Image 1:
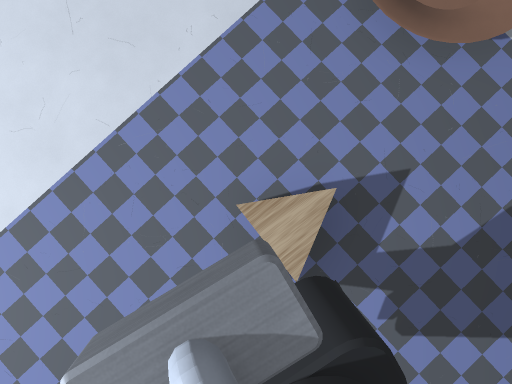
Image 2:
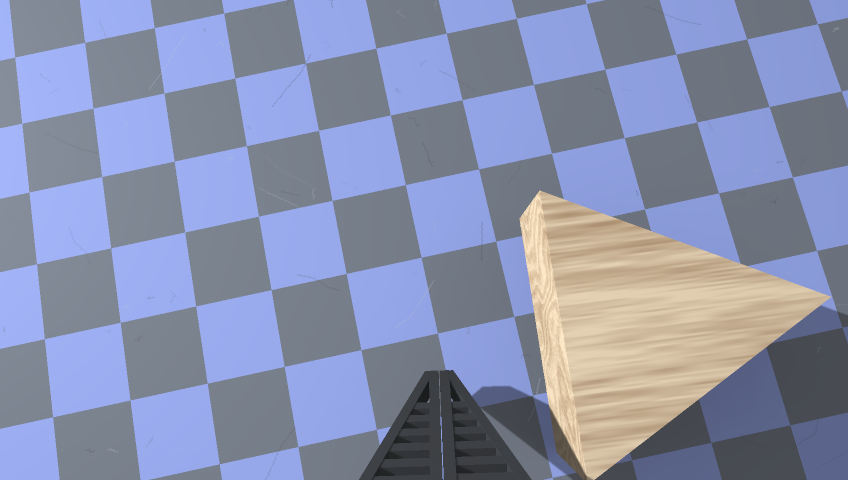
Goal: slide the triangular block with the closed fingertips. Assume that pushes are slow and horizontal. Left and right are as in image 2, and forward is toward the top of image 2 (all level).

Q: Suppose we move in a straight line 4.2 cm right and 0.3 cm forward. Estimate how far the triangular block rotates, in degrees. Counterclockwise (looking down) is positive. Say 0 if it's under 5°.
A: 33

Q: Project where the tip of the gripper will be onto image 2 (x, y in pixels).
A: (600, 367)

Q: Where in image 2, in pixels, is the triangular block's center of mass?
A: (627, 321)

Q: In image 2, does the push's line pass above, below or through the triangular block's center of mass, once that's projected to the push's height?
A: Below it

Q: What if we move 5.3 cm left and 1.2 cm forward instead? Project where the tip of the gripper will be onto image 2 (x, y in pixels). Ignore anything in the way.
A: (241, 333)
